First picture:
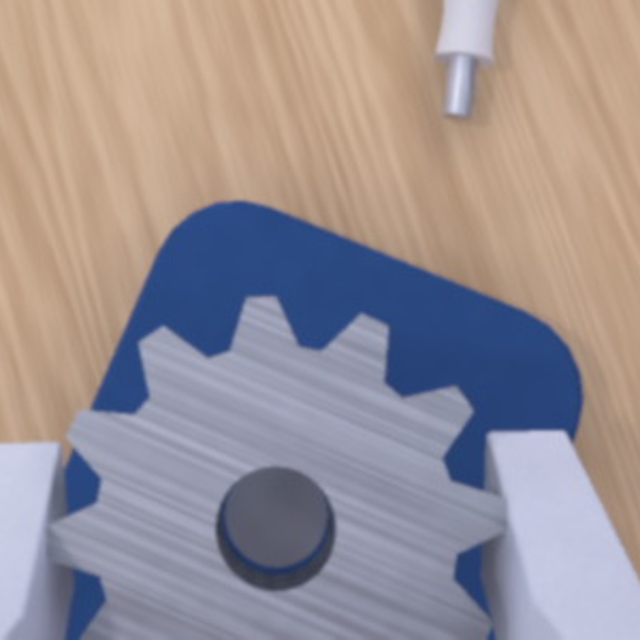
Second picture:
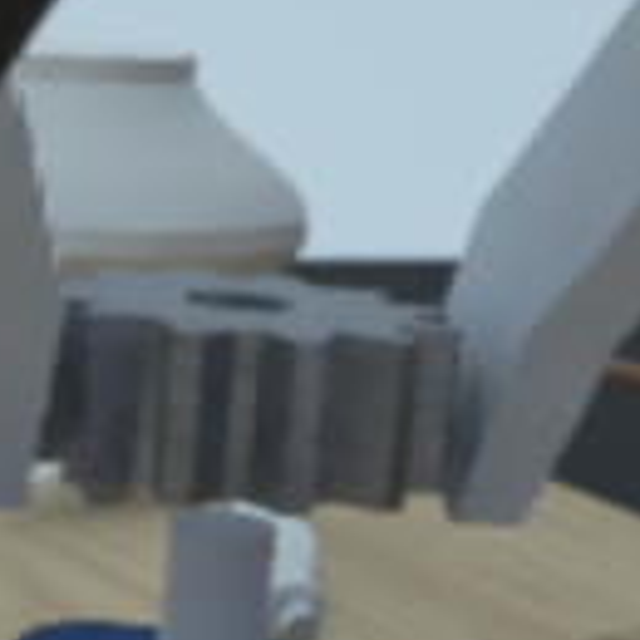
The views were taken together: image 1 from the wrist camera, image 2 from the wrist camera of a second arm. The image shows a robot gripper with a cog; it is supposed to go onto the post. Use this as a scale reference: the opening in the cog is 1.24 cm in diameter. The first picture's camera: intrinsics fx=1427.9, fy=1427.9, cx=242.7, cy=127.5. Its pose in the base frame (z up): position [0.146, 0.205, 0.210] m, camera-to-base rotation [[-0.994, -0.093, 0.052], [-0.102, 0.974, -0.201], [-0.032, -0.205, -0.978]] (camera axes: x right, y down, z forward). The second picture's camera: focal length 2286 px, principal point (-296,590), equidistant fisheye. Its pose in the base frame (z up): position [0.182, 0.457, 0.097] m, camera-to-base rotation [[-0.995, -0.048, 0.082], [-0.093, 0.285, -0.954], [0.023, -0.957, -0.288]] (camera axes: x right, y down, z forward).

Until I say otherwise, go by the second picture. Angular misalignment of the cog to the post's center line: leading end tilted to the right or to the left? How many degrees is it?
1° left
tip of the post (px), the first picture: (276,514)
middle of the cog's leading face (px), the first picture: (275,518)
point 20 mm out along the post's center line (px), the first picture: (274,525)
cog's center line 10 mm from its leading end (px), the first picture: (275,523)
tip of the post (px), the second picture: (222,523)
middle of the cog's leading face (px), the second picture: (227,461)
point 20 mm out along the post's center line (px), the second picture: (236,343)
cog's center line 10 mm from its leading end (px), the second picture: (235,371)
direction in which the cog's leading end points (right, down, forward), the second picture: [-0.03, 0.96, 0.28]
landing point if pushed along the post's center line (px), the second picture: (222,523)
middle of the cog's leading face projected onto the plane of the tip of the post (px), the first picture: (276,514)
